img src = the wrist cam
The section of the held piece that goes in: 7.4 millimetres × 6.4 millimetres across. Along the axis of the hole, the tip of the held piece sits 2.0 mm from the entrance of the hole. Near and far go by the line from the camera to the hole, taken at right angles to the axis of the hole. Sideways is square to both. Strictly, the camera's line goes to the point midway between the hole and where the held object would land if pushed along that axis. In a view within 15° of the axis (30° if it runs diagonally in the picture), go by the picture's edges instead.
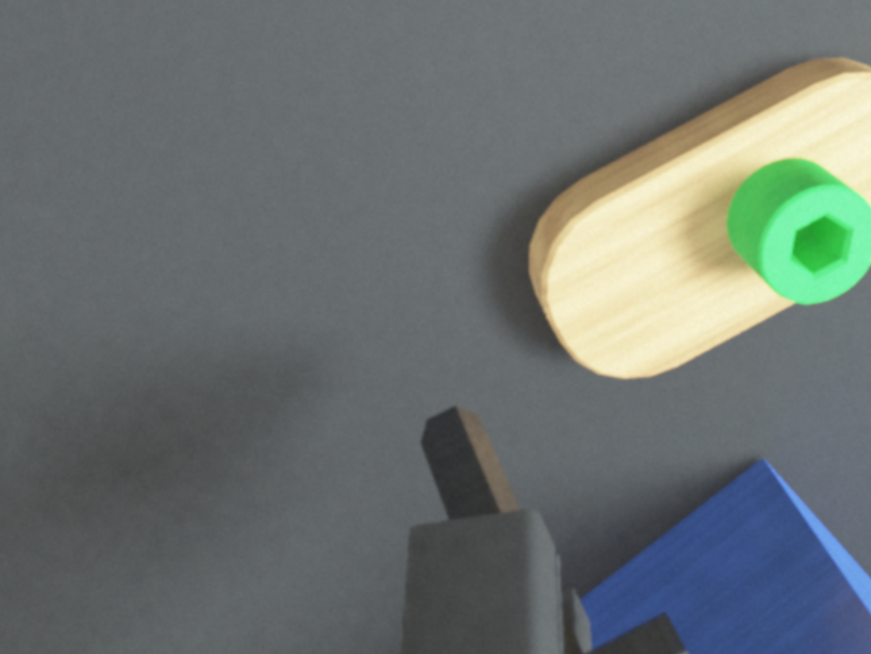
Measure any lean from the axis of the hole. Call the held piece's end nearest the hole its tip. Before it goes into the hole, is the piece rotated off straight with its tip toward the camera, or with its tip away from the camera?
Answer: It's rotated with its tip toward the camera.
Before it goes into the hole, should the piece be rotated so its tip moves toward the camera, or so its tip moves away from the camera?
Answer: It should be rotated so its tip moves away from the camera.
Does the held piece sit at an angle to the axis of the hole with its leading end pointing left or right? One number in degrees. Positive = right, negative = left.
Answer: -1
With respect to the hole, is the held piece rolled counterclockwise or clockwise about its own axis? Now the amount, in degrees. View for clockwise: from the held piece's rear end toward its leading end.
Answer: clockwise, 6°
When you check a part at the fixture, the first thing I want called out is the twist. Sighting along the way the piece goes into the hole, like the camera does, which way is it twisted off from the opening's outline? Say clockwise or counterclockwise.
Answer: clockwise
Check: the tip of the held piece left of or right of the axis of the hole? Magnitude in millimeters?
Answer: left, 49 mm
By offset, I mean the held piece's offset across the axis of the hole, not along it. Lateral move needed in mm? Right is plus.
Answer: 49 mm
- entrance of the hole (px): (820, 247)
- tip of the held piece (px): (448, 425)
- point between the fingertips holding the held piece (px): (505, 579)
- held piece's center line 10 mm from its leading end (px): (475, 494)
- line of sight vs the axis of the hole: 38°
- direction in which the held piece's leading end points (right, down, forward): [-0.34, -0.54, 0.77]
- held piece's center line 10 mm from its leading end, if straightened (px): (462, 480)
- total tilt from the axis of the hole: 16°
